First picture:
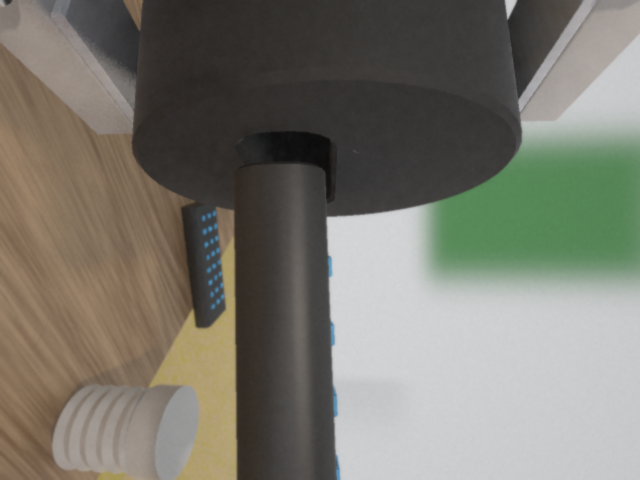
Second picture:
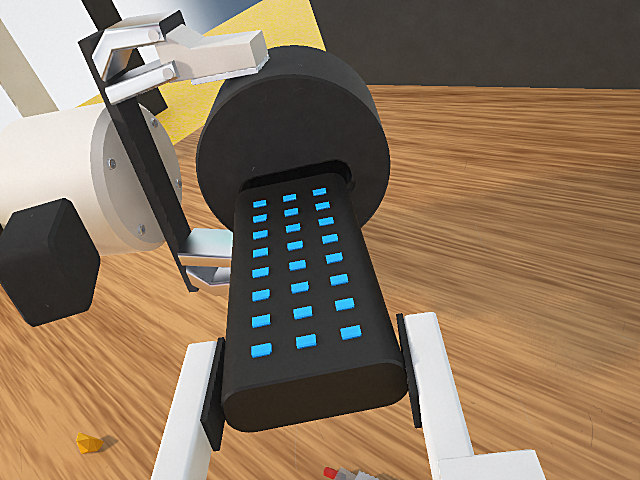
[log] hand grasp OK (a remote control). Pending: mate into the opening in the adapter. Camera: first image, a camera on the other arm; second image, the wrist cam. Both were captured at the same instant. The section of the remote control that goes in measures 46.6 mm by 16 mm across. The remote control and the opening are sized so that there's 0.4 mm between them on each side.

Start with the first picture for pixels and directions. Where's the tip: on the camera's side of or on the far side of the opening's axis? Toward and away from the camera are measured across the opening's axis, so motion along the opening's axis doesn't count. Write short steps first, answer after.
The first picture: tip at (285, 192), opening at (295, 179)
The second picture: tip at (291, 197), opening at (296, 188)
Let g be the gap along the axis, d the offset away from the first picture's camera, and s the offset to the right in the first picture
s ≈ -2.2 mm
In the first picture it looks 2.7 mm out along the axis: 0.95 g + 0.32 d = 2.7
In the second picture it looks -2.1 mm across the axis (right is positive): 0.99 d - 0.17 s = -2.1
Solving: g = 3.7 mm, d = -2.5 mm
Answer: camera's side
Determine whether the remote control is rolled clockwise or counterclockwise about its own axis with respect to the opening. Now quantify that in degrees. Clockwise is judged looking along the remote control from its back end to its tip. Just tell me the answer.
clockwise, 3°
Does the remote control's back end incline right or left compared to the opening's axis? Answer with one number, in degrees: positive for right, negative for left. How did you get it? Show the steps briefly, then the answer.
Tip at (285, 192)
50 mm back along its center line: (291, 429)
If it were straight, that would be at (286, 436)
The difference has a component of 4.8 px right
At about 4.98 px/mm, that's 4.8 / 4.98 = 1.0 mm
Its back end leans asin(1.0 / 50) = 1° that way, so its tip points left
Answer: 1
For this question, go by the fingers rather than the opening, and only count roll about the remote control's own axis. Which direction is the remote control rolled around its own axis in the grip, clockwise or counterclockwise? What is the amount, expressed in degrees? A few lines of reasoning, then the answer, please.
Across its tip, its midline runs from (251, 192) to (318, 191)
Square in the fingers, that would run from (251, 192) to (318, 191)
So it's rolled about 0°
Answer: 0°
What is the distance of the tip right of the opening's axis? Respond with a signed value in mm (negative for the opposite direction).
-2.2
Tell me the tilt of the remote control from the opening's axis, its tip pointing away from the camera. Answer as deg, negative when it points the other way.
-4
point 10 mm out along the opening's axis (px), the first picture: (295, 221)
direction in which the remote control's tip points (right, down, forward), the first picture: [-0.04, -0.99, 0.11]
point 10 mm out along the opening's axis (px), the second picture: (296, 199)
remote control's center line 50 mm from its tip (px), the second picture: (299, 261)
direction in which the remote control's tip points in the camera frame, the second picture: [-0.09, -0.50, 0.86]
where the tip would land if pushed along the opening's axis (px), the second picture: (291, 193)
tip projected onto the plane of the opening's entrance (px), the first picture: (285, 175)
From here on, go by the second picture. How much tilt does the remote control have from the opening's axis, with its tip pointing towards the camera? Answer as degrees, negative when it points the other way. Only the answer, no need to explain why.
-2
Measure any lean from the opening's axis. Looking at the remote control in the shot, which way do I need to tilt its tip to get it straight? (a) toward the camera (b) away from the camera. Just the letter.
a
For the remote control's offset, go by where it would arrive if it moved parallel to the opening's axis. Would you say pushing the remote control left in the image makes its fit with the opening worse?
Yes
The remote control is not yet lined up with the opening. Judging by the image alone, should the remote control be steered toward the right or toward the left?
Toward the right
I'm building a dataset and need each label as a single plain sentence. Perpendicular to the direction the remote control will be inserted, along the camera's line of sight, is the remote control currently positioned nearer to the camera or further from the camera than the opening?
It is positioned further from the camera.
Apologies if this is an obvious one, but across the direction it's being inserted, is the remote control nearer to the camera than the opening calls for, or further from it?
further
